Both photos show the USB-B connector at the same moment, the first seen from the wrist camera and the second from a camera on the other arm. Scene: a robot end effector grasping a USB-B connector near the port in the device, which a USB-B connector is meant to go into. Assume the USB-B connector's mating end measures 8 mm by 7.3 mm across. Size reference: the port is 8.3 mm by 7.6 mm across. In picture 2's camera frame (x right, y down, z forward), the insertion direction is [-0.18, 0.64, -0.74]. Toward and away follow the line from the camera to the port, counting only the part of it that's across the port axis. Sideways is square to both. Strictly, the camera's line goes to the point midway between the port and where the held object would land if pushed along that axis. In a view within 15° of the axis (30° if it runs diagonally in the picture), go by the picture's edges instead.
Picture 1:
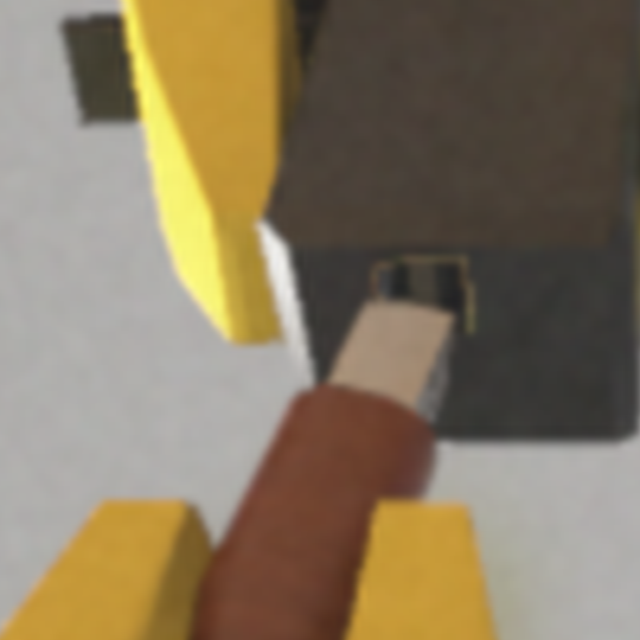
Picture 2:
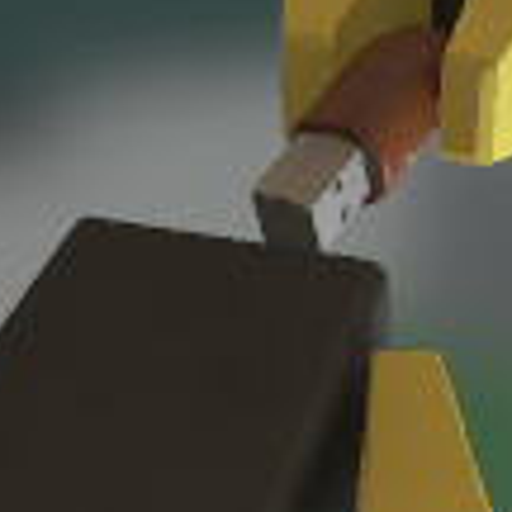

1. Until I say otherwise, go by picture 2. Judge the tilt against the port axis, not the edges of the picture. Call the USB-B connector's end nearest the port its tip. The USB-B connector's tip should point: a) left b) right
b
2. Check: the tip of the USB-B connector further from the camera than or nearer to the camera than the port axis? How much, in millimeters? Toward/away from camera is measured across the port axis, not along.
nearer, 1.9 mm
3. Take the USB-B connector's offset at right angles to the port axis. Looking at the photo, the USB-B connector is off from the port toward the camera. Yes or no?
Yes
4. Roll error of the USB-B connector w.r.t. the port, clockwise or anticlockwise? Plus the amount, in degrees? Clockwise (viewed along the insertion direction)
clockwise, 9.7 degrees
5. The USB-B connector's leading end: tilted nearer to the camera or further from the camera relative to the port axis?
further
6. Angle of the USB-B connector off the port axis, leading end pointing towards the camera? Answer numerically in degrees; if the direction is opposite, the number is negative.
-4.7
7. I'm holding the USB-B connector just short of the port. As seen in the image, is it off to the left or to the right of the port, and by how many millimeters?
To the left, 0.8 mm
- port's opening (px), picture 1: (422, 295)
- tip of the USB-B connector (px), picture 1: (408, 338)
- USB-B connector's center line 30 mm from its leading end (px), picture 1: (285, 611)
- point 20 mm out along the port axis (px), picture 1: (392, 460)
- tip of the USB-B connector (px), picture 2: (287, 226)
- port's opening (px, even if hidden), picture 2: (265, 287)
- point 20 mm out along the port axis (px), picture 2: (320, 177)
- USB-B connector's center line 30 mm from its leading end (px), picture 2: (399, 85)
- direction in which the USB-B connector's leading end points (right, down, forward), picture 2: [-0.34, 0.62, -0.70]
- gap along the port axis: 7.8 mm
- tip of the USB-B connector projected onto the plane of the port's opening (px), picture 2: (264, 272)
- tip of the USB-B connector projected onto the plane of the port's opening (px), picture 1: (419, 277)
